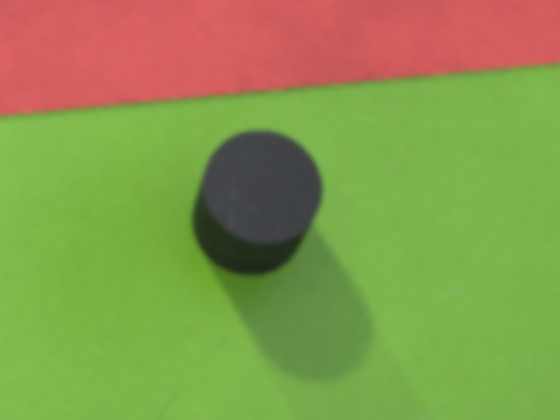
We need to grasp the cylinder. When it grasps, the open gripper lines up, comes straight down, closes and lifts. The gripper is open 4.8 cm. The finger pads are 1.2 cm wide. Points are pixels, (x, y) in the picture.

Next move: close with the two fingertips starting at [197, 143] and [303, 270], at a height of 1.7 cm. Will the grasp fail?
No
